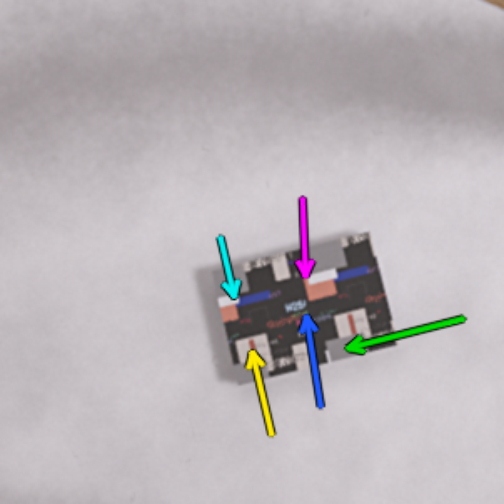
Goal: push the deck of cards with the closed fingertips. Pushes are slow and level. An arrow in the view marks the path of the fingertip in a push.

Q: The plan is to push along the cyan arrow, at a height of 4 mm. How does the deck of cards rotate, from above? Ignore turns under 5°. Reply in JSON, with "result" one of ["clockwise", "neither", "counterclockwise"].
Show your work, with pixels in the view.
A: The push goes from (220, 237) to (234, 296).
In the view, it goes mostly down.
The center of mass is at (305, 308).
The push's line passes left of the center of mass.
Pushing down, left of the center of mass, turns it counterclockwise.
Answer: {"result": "counterclockwise"}
